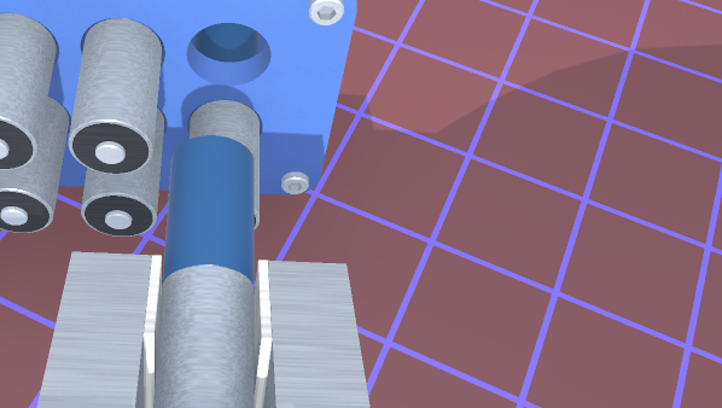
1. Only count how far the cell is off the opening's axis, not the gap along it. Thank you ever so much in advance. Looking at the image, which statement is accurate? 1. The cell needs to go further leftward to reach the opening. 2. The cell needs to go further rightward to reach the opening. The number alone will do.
2
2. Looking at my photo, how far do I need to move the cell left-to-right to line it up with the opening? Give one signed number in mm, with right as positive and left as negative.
+2.3 mm
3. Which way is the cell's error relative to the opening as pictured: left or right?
Left
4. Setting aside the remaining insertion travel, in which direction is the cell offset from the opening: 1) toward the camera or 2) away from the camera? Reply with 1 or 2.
2
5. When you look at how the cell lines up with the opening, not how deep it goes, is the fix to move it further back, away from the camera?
No
